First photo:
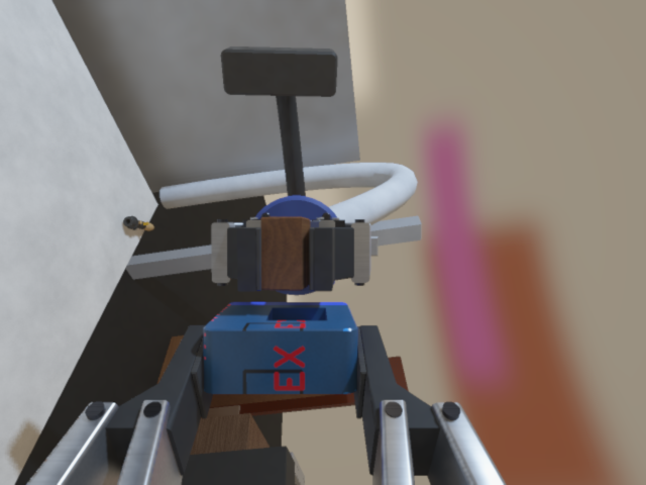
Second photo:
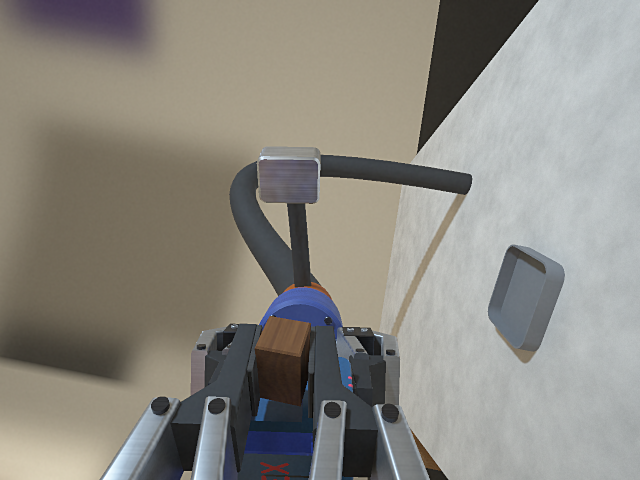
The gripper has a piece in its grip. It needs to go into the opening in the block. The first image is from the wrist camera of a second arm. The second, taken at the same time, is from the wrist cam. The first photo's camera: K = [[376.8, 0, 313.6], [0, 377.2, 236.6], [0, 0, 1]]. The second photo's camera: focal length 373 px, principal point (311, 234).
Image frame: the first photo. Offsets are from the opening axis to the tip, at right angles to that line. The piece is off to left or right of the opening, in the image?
Left

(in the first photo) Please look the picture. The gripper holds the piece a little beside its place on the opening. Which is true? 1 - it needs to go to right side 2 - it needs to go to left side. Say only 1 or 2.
1

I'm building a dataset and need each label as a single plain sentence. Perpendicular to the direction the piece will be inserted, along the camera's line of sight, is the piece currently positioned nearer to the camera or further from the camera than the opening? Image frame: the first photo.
It is positioned further from the camera.

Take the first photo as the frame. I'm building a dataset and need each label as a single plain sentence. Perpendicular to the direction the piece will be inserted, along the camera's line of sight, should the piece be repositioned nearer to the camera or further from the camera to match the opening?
It should be repositioned nearer to the camera.

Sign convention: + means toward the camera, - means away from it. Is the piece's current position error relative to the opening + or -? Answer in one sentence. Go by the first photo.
The error is -.

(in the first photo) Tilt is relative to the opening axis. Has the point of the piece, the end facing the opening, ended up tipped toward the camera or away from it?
Toward the camera

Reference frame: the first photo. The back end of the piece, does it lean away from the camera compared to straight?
Yes
